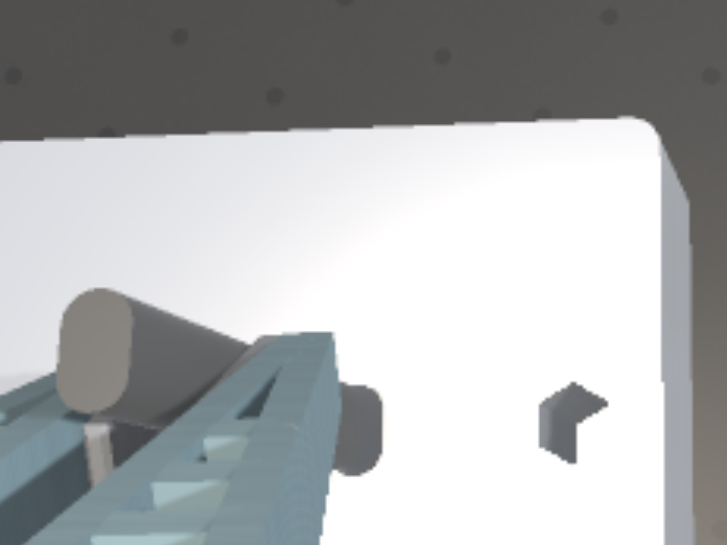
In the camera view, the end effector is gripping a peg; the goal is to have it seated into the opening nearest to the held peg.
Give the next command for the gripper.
It's lined up and straight, so slide it straight in.

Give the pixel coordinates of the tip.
x=337, y=425

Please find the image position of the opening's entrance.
x=355, y=430

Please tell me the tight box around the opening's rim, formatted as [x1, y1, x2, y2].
[326, 384, 384, 476]

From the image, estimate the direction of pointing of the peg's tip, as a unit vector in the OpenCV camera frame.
[0.05, 0.27, 0.96]

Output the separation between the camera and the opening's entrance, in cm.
17.4 cm

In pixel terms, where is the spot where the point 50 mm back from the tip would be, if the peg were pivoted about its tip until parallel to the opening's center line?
x=109, y=353

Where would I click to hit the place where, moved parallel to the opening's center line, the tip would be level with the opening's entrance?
x=354, y=431
